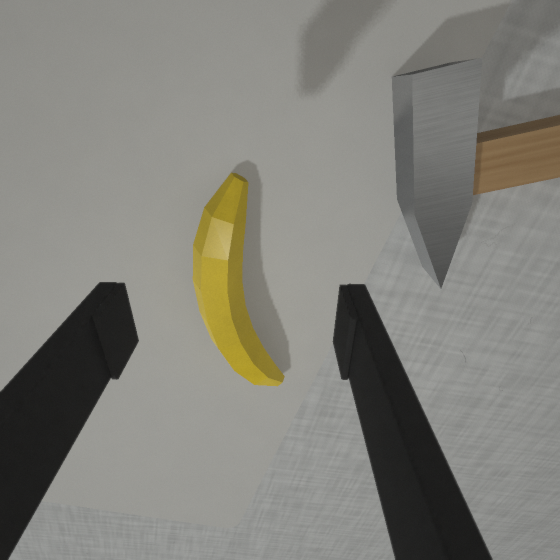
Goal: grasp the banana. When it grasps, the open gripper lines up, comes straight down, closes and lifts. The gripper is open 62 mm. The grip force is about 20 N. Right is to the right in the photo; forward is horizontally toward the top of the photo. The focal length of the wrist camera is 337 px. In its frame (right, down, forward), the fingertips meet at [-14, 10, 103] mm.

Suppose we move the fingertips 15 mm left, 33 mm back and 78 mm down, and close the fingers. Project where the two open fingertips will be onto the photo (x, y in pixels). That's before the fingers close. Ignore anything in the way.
[170, 280] and [282, 281]

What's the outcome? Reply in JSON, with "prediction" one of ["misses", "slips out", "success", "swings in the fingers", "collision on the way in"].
{"prediction": "success"}
